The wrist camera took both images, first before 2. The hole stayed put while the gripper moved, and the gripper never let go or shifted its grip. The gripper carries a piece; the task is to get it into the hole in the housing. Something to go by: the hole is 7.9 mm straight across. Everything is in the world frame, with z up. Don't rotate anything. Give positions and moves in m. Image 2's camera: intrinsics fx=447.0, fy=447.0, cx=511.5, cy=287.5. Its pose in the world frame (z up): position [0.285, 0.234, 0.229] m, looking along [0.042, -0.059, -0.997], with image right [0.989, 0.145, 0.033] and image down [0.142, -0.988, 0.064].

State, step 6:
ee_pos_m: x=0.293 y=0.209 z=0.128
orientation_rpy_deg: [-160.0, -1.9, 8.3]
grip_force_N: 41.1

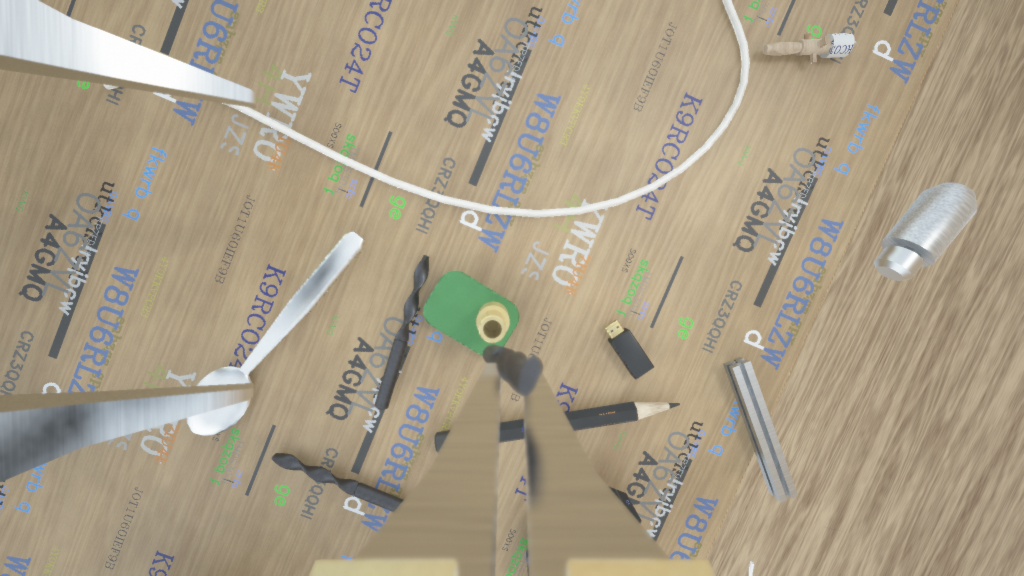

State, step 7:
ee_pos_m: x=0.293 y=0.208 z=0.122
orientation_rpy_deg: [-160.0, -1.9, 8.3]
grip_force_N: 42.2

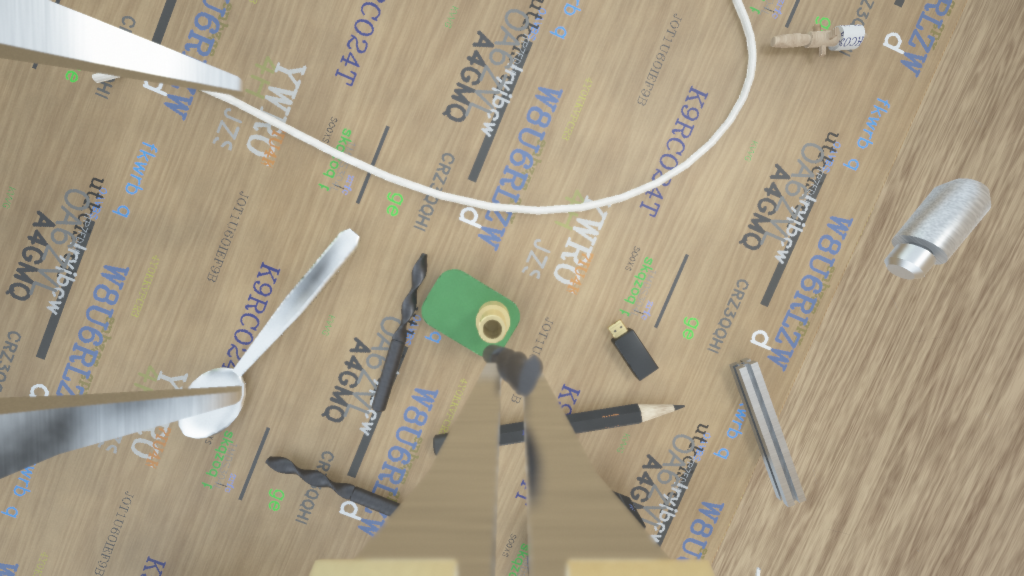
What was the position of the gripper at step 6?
x=0.293 y=0.209 z=0.128
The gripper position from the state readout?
x=0.293 y=0.208 z=0.122
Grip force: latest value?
42.2 N
